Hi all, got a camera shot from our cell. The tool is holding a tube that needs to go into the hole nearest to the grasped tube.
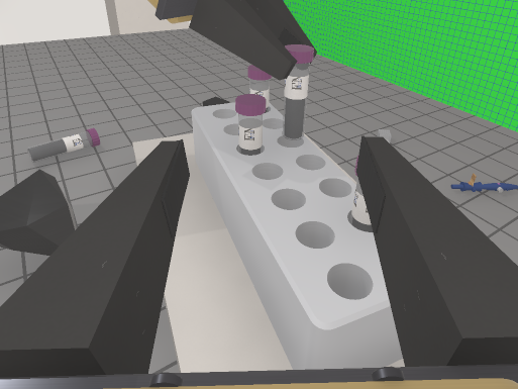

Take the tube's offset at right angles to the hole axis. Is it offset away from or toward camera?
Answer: Away

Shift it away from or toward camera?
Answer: Toward

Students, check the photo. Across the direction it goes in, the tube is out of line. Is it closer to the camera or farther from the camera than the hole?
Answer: Farther

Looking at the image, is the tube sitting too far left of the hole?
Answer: No
